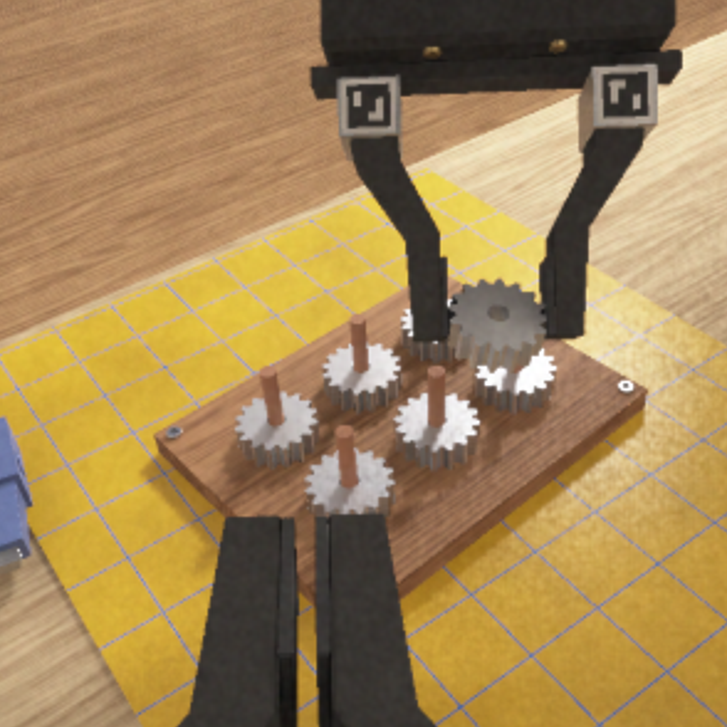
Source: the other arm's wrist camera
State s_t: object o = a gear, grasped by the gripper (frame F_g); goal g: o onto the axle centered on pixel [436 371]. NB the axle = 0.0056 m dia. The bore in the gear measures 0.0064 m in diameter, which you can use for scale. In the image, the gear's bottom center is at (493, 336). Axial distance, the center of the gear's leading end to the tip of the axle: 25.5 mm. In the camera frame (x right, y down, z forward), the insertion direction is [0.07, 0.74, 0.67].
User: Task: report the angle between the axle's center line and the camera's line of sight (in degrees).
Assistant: 49
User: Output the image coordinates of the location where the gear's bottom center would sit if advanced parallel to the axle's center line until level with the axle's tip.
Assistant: (490, 401)
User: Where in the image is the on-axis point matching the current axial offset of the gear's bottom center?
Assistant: (435, 307)
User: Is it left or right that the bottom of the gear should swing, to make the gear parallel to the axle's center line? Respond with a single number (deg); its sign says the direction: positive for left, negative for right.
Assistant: -7
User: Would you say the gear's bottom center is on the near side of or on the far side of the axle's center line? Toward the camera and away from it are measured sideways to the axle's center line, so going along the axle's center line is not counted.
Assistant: Near side
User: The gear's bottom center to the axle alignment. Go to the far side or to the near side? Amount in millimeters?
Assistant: 13.5 mm to the far side
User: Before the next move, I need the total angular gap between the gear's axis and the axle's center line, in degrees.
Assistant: 10
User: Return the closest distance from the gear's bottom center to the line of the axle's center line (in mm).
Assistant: 21.6
